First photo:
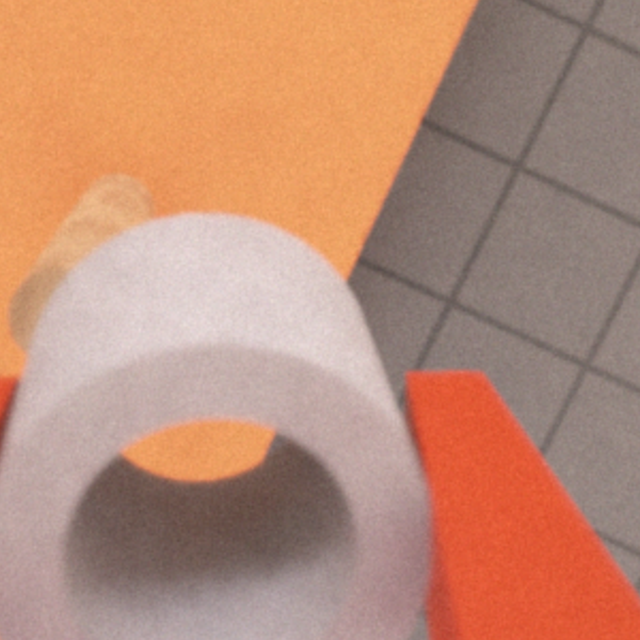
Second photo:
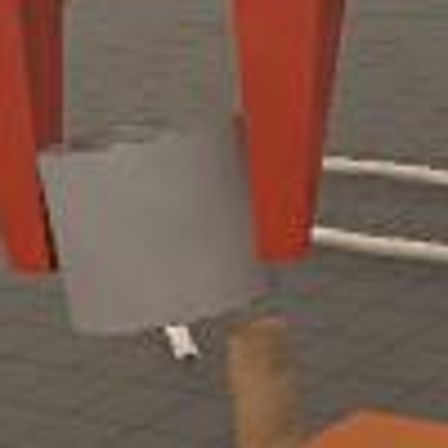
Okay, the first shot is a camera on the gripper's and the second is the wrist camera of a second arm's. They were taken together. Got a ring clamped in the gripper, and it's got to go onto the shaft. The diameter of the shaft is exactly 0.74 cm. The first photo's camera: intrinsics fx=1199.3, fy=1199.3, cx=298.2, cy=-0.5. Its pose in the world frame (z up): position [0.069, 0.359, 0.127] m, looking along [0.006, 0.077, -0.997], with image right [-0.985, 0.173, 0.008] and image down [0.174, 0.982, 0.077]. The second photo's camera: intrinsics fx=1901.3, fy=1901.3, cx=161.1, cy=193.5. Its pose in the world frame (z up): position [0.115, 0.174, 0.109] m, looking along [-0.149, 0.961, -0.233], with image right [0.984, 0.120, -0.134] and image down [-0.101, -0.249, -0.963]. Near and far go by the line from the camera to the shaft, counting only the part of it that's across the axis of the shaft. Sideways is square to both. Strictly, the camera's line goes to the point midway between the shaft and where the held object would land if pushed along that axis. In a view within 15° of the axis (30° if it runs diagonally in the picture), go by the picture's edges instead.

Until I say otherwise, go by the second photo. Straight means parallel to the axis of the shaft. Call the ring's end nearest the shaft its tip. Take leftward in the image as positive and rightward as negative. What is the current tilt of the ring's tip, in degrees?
-4°
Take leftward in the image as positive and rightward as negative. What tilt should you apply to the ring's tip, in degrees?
4°
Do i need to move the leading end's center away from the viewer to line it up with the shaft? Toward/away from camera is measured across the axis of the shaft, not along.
No
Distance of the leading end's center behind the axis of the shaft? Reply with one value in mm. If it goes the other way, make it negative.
6.9
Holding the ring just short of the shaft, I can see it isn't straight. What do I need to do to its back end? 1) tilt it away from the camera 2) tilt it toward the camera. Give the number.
2
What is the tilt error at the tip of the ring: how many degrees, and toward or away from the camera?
6° toward the camera
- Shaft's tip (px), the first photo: (57, 317)
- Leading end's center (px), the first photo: (201, 376)
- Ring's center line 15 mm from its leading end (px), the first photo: (207, 492)
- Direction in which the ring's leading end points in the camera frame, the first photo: [-0.10, -0.16, 0.98]
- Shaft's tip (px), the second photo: (254, 327)
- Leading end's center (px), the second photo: (174, 306)
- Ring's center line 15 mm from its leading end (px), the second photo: (149, 185)
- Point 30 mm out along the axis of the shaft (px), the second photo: (222, 76)
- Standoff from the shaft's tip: 1.7 mm
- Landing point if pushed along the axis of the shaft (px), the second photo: (176, 319)
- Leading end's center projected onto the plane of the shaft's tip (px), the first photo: (203, 367)
